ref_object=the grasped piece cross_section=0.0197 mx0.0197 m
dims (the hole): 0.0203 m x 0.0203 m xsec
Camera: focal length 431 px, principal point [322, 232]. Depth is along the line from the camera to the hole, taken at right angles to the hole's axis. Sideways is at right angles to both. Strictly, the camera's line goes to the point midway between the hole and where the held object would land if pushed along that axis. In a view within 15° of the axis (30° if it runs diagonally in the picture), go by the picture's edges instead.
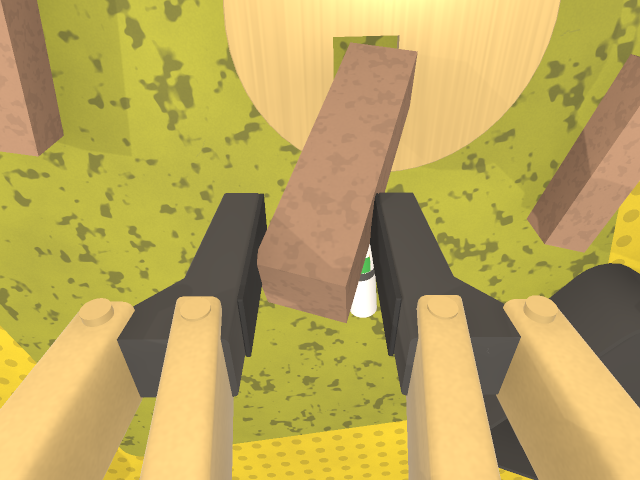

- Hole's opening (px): [365, 70]
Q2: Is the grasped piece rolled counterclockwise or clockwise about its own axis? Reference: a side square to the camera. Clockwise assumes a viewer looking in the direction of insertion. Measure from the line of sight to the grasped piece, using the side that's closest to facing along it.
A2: Counterclockwise
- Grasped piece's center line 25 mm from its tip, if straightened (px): [393, 103]
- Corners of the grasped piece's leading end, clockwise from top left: [350, 42], [417, 51], [409, 106], [350, 96]
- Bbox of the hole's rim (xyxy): [333, 35, 399, 102]
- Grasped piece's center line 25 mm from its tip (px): [361, 132]
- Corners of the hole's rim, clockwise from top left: [333, 37], [399, 35], [394, 101], [333, 102]
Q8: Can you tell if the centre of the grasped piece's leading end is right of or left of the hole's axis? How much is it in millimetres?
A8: Right, 4 mm
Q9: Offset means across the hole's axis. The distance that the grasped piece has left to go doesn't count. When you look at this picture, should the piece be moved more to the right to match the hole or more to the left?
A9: left
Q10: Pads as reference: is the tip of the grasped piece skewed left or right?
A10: Right
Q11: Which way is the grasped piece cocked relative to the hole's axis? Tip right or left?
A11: Right
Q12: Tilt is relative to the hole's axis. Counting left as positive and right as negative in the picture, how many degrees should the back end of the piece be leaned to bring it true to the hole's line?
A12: -25.5°
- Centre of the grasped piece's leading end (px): [381, 75]
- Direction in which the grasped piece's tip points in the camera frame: [0.30, -0.81, 0.50]
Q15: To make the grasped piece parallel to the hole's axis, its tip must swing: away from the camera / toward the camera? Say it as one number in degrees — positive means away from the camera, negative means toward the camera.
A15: 13.6
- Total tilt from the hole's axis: 28.6°
